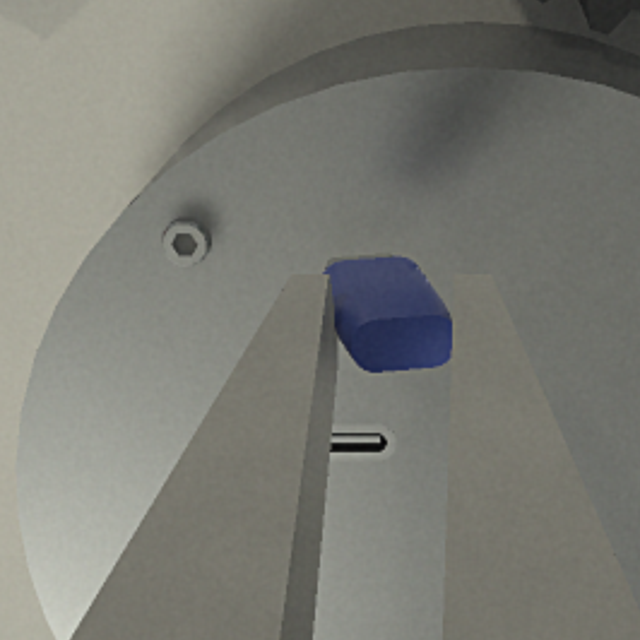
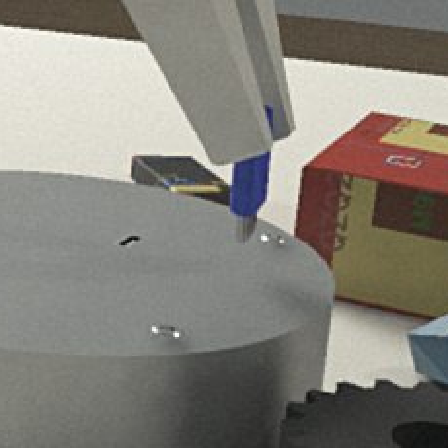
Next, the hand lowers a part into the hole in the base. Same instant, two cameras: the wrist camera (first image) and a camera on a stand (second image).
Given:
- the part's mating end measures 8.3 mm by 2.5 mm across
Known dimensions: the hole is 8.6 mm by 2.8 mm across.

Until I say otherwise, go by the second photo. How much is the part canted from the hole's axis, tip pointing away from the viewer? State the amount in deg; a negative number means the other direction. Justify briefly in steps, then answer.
If it were straight, the part would be seen about 73° from end-on
It's seen about 59° from end-on
Its tail end leans 73 - 59 = 14° toward the viewer, so its tip points away from the viewer
=> +14
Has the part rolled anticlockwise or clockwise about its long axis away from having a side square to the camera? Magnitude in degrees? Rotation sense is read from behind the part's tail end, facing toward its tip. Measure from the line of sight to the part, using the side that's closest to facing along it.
17° clockwise
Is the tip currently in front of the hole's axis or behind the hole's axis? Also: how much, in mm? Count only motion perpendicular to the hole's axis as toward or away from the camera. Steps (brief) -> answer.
The second photo: tip at x=245, y=234, hole at x=129, y=241
The first photo: tip at x=361, y=265, hole at x=353, y=442
Let g be the gap along the axis, d the offset away from the second photo's camera, and s the offset to the right in the second photo
s ≈ 24.1 mm
In the second photo it looks 3.9 mm out along the axis: 0.95 g + 0.3 d - 0.01 s = 3.9
In the first photo it looks -3.4 mm across the axis (right is positive): -0.86 d - 0.51 s = -3.4
Solving: g = 7.6 mm, d = -10.3 mm
=> 10.3 mm in front
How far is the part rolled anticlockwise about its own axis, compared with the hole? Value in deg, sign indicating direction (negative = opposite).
0
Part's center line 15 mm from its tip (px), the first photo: x=382, y=304
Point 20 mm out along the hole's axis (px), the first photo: x=336, y=520
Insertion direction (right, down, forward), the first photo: [0.00, -0.33, 0.94]
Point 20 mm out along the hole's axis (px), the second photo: x=138, y=151
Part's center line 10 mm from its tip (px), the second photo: x=249, y=192
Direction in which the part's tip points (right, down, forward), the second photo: [-0.04, 0.92, 0.40]
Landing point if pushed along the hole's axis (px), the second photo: x=241, y=269
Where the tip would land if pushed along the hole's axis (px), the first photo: x=366, y=245
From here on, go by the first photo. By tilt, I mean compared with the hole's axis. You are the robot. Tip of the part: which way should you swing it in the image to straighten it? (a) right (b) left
a
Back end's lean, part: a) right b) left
a
